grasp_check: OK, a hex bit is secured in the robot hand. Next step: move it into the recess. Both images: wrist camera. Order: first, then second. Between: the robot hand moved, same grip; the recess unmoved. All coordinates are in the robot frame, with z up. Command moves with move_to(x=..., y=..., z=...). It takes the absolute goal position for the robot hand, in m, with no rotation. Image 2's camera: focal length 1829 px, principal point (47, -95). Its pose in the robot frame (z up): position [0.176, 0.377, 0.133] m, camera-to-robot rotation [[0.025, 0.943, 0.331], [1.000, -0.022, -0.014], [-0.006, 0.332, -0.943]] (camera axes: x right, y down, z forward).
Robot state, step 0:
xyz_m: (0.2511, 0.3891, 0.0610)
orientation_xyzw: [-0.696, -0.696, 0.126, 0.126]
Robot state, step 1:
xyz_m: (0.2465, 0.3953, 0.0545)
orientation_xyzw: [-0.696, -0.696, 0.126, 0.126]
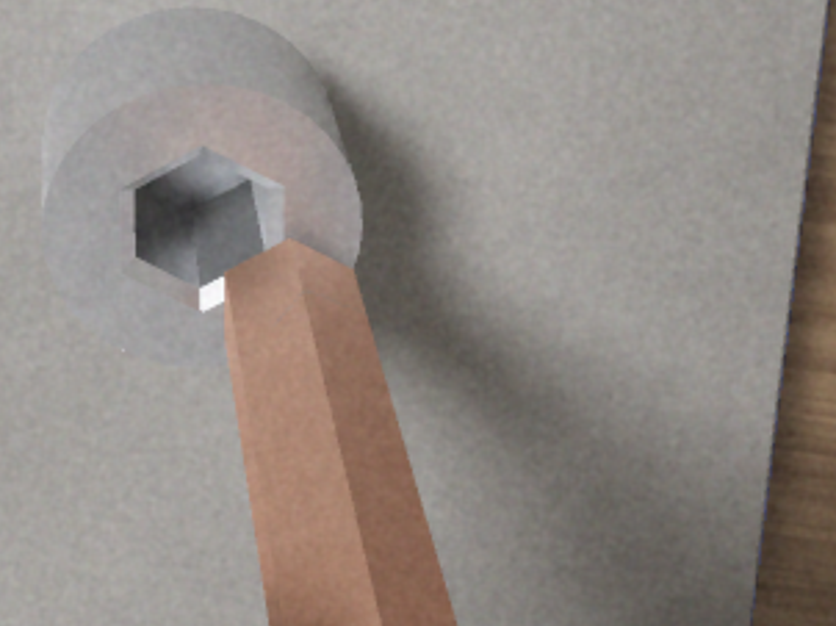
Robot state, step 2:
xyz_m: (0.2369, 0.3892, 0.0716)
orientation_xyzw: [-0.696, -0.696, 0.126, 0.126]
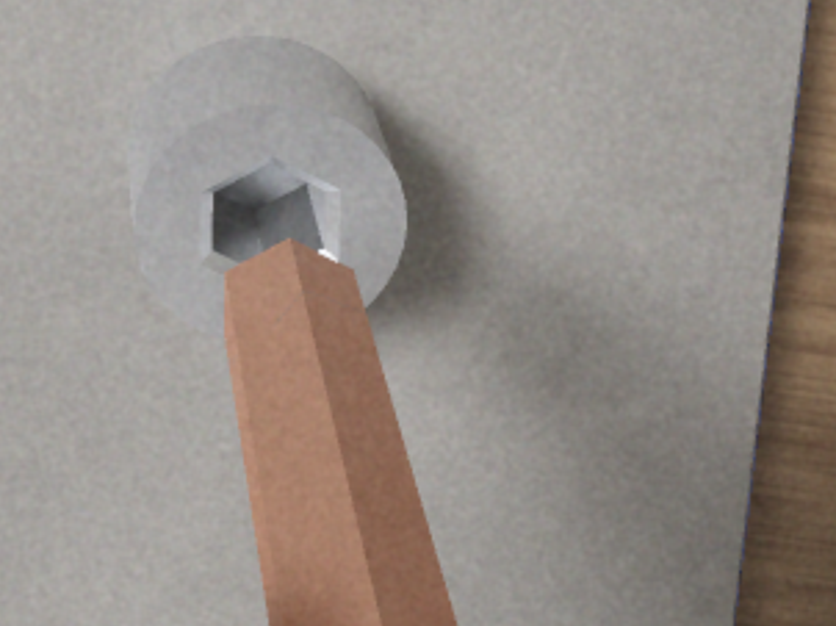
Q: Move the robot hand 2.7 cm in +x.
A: move_to(x=0.2639, y=0.3892, z=0.0716)
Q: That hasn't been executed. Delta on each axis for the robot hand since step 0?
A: (-0.0142, 0.0001, 0.0106)
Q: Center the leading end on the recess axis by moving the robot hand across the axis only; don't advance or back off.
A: move_to(x=0.2417, y=0.3901, z=0.0716)
